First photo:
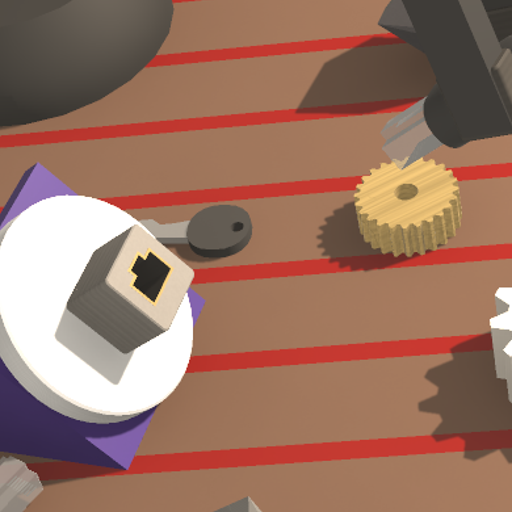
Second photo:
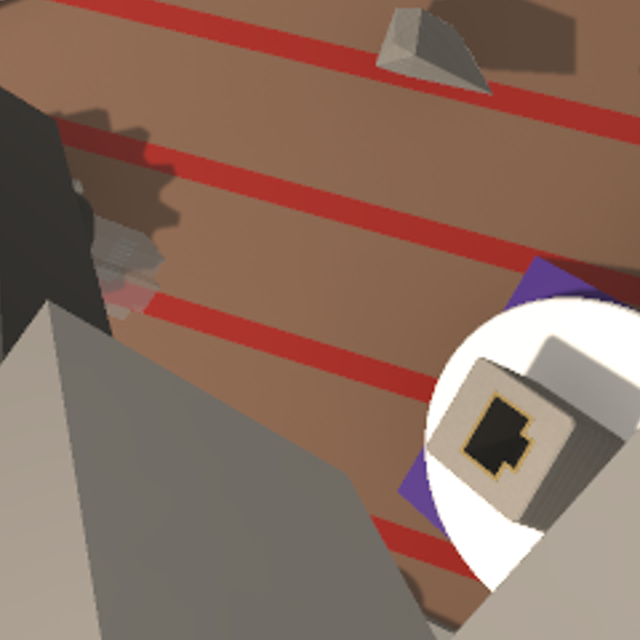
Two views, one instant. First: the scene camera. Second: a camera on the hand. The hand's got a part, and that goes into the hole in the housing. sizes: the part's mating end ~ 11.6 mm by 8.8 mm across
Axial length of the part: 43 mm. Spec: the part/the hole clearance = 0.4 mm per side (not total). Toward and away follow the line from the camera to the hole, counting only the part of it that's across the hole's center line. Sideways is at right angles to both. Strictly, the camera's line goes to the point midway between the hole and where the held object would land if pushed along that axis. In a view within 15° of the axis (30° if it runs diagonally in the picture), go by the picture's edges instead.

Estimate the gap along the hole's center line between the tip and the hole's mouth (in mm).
90.2 mm
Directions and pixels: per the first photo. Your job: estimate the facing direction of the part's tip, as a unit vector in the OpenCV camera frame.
[-0.67, 0.37, 0.64]
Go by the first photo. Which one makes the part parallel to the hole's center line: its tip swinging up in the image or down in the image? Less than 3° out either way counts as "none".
none
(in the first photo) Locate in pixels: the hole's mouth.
[151, 276]
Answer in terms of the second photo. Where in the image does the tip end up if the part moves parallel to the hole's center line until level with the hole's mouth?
[480, 419]
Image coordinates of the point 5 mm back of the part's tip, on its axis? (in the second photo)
[111, 268]
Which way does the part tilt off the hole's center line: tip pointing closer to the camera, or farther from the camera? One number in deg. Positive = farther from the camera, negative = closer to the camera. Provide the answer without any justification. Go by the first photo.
-2
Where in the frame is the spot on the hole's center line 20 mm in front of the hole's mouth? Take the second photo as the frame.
[431, 409]
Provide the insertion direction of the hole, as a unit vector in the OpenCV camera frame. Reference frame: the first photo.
[-0.66, 0.34, 0.67]
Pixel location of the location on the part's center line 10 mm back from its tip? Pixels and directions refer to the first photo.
[430, 126]
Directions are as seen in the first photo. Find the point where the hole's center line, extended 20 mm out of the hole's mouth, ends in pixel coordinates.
[198, 248]
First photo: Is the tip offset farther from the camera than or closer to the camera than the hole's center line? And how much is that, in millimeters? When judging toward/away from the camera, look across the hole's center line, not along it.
farther, 1.0 mm
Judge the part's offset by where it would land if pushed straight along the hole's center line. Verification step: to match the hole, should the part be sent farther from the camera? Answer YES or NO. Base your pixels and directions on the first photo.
NO
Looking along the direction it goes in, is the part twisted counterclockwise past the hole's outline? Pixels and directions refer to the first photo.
No.
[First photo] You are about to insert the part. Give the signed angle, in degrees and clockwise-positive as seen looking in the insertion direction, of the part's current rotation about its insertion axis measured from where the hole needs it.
+9°
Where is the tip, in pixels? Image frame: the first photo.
[399, 145]
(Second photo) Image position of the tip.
[136, 277]
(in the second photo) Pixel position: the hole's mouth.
[495, 435]
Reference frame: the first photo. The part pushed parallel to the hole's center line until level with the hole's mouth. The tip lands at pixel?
[162, 287]
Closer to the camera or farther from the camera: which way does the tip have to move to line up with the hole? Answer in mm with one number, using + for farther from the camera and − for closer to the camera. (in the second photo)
-3.5
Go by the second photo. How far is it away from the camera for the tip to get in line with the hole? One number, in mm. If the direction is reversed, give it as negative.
-3.5
